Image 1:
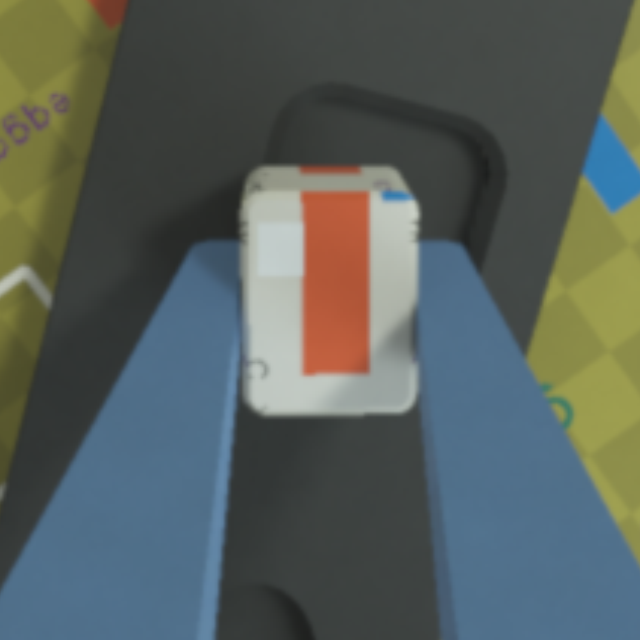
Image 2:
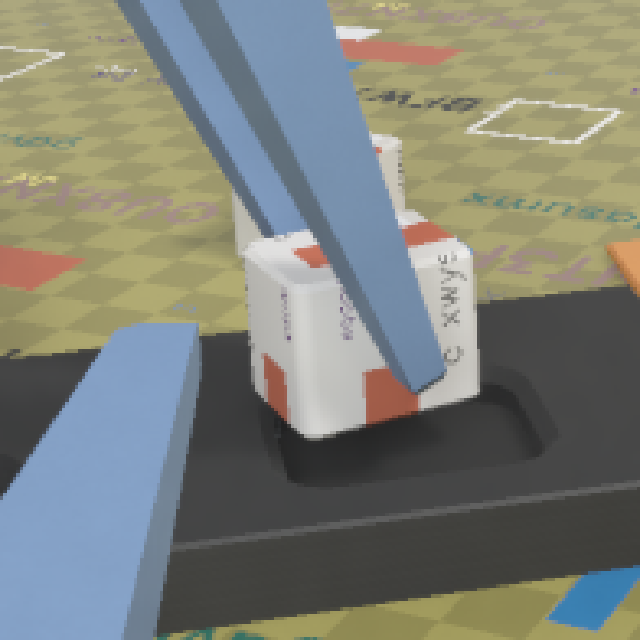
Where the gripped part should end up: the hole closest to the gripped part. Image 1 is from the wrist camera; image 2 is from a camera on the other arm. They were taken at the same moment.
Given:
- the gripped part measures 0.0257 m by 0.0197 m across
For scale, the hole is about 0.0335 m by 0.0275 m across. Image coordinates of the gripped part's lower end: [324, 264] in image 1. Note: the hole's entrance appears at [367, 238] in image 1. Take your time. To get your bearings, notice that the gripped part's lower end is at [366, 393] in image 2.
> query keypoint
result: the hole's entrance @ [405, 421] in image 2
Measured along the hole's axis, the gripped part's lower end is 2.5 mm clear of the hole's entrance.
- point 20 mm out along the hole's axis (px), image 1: [378, 272]
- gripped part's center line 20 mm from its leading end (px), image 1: [329, 303]
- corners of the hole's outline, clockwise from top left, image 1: [299, 86], [503, 142], [432, 383], [232, 332]
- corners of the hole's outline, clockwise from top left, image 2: [267, 394], [505, 364], [554, 450], [292, 485]
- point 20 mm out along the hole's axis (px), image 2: [397, 280]
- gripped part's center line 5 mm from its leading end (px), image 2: [364, 359]
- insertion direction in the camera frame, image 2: [0.04, 0.94, 0.33]
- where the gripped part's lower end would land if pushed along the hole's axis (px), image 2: [367, 410]
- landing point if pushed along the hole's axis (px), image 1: [323, 260]

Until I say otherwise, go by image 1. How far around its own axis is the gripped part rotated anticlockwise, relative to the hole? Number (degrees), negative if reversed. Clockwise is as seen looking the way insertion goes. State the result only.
+15

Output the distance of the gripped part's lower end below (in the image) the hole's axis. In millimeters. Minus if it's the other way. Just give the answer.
+2.9

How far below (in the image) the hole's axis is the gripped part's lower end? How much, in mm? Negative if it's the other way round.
+2.9
